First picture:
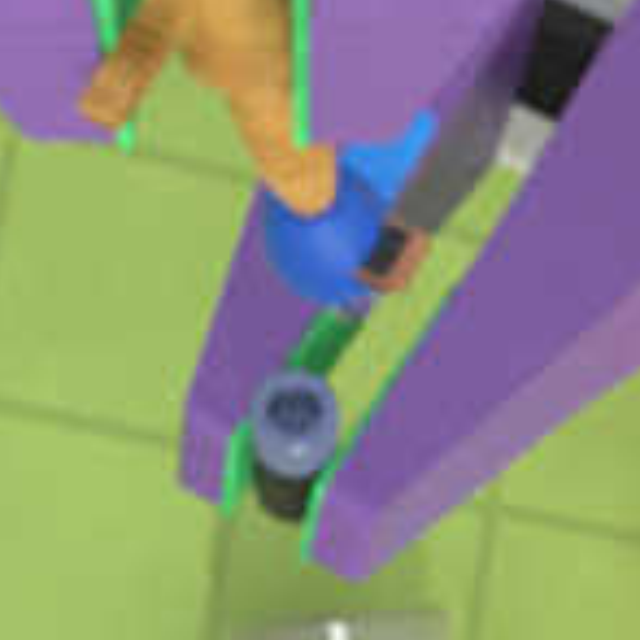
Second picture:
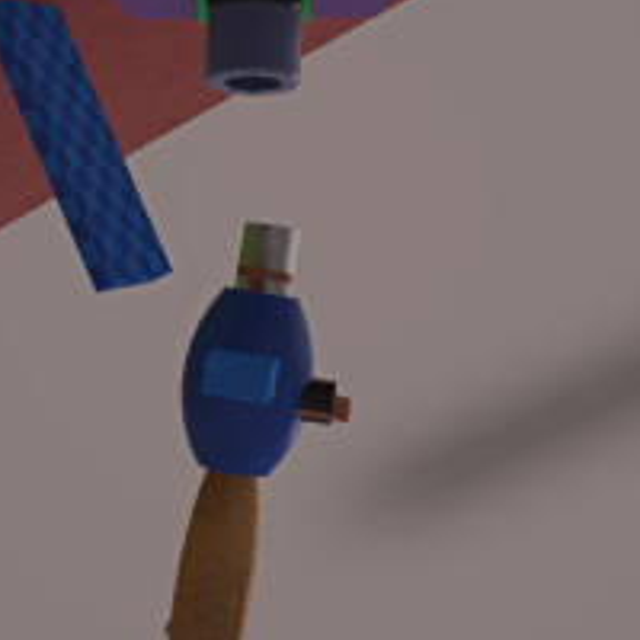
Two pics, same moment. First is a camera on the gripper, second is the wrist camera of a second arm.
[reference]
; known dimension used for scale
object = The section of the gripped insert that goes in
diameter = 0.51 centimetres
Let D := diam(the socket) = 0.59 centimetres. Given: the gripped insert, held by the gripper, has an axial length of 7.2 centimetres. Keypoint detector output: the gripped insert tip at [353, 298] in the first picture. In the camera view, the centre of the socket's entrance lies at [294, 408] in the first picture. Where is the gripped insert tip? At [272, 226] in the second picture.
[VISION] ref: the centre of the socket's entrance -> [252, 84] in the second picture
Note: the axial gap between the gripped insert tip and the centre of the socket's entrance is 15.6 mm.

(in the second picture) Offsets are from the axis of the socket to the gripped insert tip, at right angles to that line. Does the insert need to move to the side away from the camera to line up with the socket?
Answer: Yes

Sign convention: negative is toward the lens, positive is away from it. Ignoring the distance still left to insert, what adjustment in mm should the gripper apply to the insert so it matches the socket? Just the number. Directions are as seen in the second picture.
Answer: 8

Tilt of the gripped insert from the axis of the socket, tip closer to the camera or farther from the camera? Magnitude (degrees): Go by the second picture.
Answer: closer, 7 deg

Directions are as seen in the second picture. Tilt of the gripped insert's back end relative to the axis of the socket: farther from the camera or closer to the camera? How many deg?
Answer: farther, 7 deg

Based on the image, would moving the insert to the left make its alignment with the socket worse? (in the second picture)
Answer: No

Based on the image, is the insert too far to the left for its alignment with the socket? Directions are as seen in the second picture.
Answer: No

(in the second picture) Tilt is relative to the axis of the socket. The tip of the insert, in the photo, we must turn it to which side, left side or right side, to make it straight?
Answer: left
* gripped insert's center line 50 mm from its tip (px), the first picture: [241, 23]
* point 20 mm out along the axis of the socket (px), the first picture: [293, 328]
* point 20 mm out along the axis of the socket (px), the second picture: [250, 284]
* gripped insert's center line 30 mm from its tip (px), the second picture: [220, 545]
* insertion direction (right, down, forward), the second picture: [0.00, -0.98, 0.18]
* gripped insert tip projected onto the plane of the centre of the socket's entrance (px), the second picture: [274, 62]
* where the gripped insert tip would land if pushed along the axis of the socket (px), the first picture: [349, 362]
